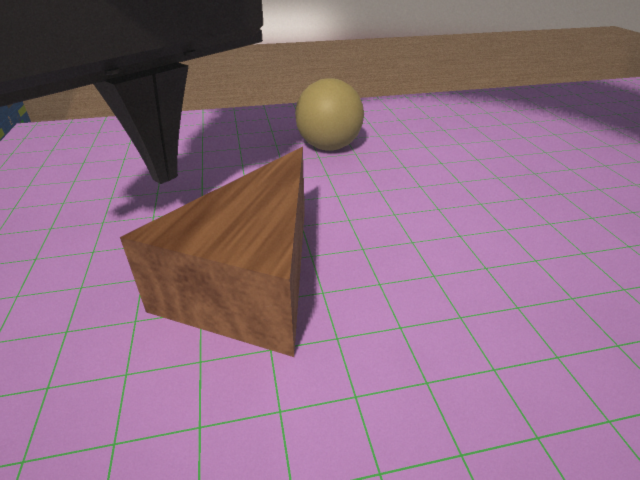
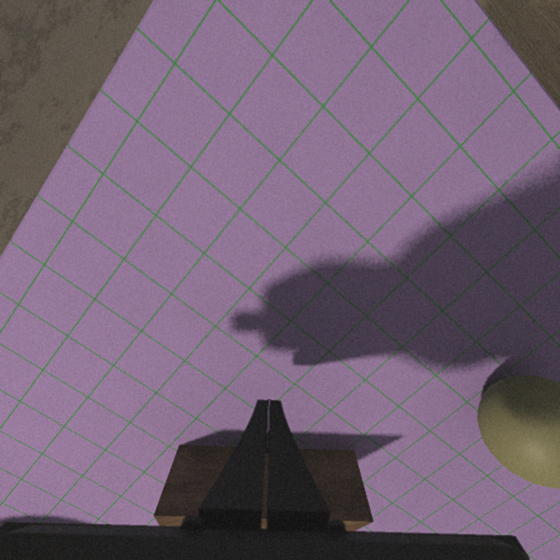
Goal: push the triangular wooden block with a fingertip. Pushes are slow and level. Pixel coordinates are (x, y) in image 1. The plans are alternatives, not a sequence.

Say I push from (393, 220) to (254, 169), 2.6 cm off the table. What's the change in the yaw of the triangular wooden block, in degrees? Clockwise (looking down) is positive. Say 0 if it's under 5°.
-28

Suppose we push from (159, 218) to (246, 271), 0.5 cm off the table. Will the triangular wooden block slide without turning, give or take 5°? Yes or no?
Yes

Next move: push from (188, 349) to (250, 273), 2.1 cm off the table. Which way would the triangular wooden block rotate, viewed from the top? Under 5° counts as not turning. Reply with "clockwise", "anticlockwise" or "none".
anticlockwise

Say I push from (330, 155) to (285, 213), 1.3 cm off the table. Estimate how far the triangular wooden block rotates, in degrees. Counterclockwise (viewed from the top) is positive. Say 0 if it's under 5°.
0

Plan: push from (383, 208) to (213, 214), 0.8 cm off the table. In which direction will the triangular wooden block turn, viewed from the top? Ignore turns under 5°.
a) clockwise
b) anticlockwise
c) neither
b

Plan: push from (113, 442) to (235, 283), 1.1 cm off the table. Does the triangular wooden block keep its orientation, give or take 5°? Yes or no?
Yes

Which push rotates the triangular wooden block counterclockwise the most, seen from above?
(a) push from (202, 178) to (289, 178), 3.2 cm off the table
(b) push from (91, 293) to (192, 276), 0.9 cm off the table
(b)

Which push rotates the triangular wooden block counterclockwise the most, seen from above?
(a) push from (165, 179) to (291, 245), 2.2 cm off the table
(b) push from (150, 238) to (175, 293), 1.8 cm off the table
(b)
